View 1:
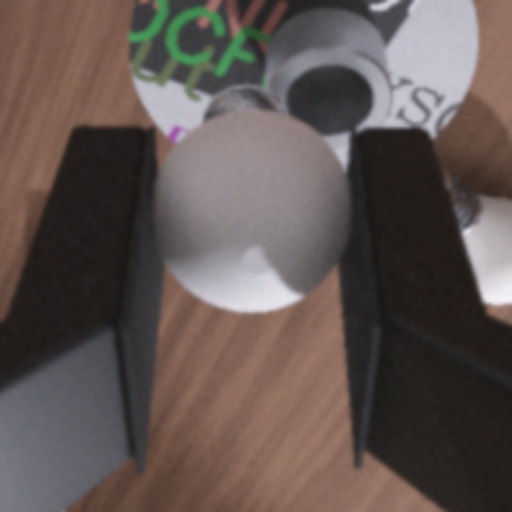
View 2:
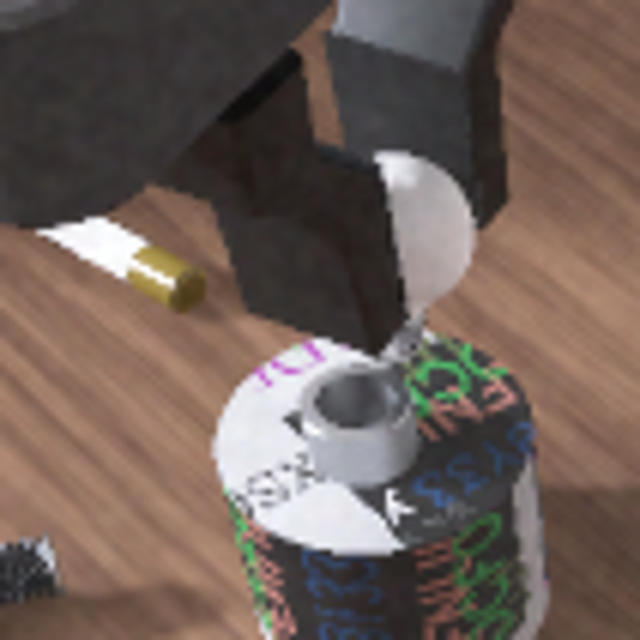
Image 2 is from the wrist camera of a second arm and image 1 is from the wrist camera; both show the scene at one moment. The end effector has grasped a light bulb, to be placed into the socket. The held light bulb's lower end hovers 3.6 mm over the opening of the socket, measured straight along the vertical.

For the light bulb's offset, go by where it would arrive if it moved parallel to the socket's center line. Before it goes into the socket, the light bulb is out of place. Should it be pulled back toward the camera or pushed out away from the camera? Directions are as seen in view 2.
Pulled back
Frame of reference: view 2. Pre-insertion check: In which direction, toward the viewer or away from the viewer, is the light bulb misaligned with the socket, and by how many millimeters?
Away from the viewer, 10.2 mm
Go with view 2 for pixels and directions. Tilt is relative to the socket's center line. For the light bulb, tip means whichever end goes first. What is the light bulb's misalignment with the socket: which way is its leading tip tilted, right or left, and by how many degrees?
Left, 10 degrees
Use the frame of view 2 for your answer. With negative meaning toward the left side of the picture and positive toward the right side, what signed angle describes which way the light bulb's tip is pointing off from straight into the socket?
-10°
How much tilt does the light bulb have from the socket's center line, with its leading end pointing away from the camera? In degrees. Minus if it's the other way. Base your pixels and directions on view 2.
11
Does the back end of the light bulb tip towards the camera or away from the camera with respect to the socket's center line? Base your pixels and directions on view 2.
Towards
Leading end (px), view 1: (244, 121)
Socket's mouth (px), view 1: (330, 101)
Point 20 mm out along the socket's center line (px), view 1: (339, 194)
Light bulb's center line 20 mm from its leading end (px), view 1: (250, 185)
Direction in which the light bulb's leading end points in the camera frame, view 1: [-0.13, -0.37, 0.92]
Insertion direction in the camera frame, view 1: [-0.07, -0.59, 0.80]
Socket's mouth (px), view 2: (355, 400)
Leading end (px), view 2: (386, 336)
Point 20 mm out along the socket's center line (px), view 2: (337, 307)
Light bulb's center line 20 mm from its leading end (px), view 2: (395, 257)
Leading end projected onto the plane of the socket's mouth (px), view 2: (388, 352)
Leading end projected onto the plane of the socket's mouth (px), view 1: (245, 105)
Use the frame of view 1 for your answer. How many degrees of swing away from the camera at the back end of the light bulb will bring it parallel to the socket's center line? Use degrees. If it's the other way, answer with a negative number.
14
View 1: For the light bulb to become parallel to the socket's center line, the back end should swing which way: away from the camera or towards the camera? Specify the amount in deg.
14° away
